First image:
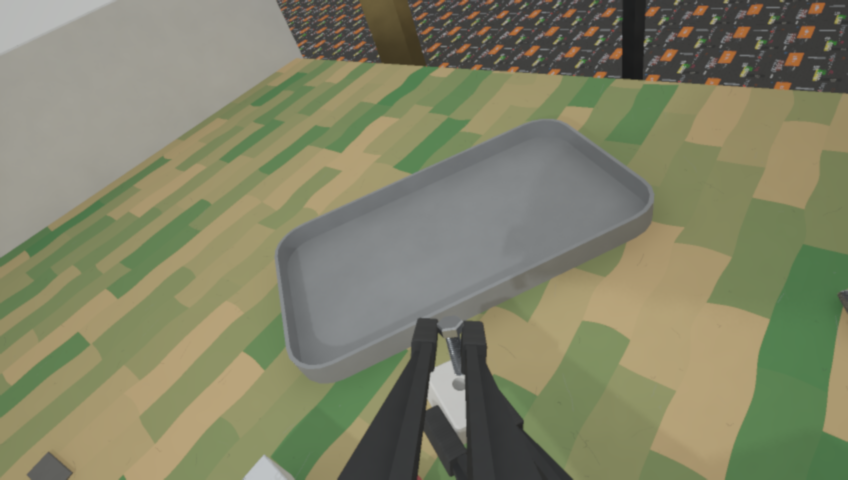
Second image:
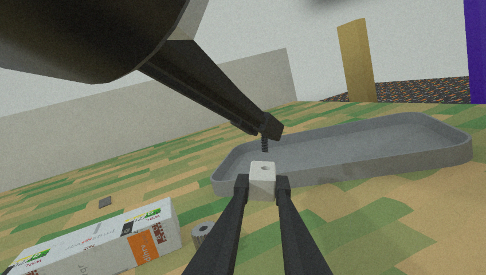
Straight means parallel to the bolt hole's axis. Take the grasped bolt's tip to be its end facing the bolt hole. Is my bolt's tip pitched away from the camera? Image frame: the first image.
No.
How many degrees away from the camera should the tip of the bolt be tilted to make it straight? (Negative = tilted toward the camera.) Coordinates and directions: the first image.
16°
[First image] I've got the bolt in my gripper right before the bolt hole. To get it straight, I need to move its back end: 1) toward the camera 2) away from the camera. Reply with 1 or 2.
1
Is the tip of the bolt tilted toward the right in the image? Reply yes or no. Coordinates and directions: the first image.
yes
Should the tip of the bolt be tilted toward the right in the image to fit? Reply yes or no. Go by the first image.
no
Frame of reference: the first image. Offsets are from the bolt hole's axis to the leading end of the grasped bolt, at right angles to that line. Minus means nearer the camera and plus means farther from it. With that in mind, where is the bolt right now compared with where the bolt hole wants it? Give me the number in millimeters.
-2.0 mm
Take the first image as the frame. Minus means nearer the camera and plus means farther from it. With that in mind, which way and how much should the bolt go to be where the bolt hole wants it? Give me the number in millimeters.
+2.0 mm
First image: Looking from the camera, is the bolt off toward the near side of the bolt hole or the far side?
Near side
